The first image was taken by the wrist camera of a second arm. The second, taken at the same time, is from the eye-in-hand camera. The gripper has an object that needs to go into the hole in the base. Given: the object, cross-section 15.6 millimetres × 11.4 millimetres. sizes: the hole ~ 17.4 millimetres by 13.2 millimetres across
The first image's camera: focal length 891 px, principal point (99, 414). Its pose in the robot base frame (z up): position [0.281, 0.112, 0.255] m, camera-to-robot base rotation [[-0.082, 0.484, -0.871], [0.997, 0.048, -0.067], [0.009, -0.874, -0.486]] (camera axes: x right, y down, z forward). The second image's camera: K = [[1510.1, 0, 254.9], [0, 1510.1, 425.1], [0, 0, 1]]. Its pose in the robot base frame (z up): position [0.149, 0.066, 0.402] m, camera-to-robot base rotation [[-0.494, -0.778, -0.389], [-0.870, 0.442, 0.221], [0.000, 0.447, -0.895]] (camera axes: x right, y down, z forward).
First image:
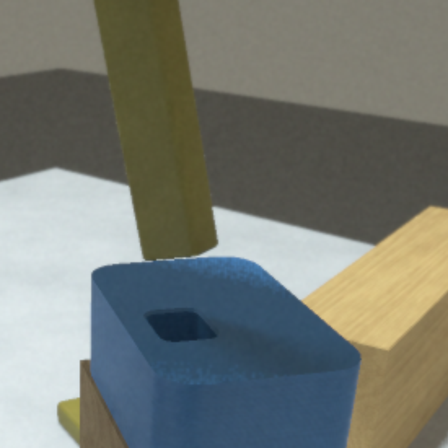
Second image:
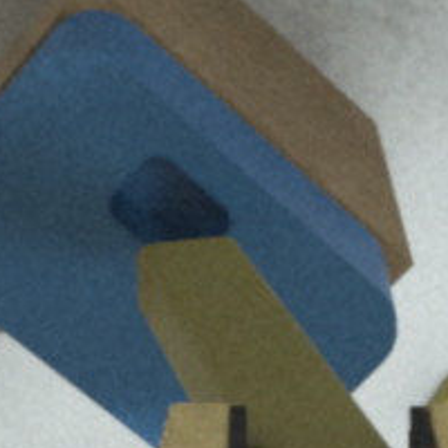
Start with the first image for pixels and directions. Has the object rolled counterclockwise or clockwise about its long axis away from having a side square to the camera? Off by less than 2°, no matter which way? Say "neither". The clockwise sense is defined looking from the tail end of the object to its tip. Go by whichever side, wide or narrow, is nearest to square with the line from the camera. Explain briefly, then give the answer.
Across its tip, its midline runs from (154, 256) to (208, 251)
Square to the camera, that would run from (150, 259) to (211, 247)
So it's rolled about 32° clockwise
Answer: clockwise

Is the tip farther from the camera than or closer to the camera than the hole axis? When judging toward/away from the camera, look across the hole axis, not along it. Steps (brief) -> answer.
The first image: tip at (180, 253), hole at (180, 323)
The second image: tip at (187, 274), hole at (169, 215)
Let g be the gap along the axis, d the offset away from the first image's camera, and s the offset to the right in the first image
s ≈ -0.9 mm
In the first image it looks 16.0 mm out along the axis: 0.92 g + 0.39 d = 16.0
In the second image it looks 4.0 mm across the axis (right is positive): 0.62 d - 0.78 s = 4.0
Solving: g = 15.1 mm, d = 5.3 mm
Answer: farther

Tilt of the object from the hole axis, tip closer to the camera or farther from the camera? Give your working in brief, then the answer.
If it were straight, the object would be seen about 71° from end-on
It's seen about 81° from end-on
Its tail end leans 81 - 71 = 10° farther from the camera, so its tip points closer to the camera
Answer: closer

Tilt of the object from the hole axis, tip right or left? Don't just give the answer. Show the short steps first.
Tip at (180, 253)
50 mm back along its center line: (139, 21)
If it were straight, that would be at (194, 16)
The difference has a component of 55.4 px left
At about 4.83 px/mm, that's 55.4 / 4.83 = 11.5 mm
Its tail end leans asin(11.5 / 50) = 13° that way, so its tip points right
Answer: right

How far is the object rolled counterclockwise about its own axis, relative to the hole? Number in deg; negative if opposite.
42

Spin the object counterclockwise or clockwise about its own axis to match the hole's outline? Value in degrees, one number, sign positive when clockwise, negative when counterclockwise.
42
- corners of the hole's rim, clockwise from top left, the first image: (143, 312), (195, 307), (220, 336), (164, 341)
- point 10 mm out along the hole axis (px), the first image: (183, 283)
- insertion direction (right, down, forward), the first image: [-0.01, 0.87, 0.49]
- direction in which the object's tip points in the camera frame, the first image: [0.20, 0.93, 0.31]
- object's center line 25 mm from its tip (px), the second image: (230, 341)
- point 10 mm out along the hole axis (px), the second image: (166, 236)
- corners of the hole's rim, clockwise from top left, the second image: (154, 149), (238, 221), (183, 278), (101, 209)
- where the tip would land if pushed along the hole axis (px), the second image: (191, 240)
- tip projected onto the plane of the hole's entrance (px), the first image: (177, 315)
